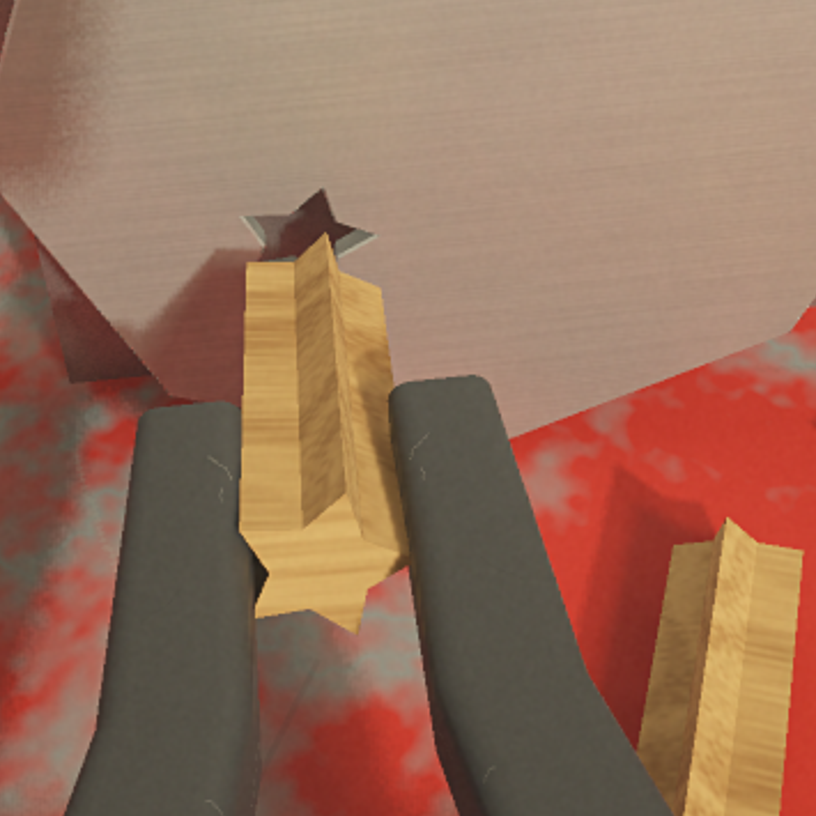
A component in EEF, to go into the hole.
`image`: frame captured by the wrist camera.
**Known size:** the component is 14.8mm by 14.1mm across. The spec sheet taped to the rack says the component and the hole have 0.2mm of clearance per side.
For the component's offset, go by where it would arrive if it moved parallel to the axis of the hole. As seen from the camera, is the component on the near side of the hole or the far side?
near

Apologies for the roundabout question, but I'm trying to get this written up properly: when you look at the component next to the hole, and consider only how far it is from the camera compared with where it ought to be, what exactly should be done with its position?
Move it farther from the camera

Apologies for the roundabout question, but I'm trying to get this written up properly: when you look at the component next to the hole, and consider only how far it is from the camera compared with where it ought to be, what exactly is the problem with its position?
It's too close to the camera

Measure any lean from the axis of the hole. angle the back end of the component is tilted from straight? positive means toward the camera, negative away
+12°

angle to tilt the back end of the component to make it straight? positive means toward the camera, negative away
-12°

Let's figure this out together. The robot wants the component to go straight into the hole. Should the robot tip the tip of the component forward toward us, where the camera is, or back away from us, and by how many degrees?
Forward toward us, 12 degrees.
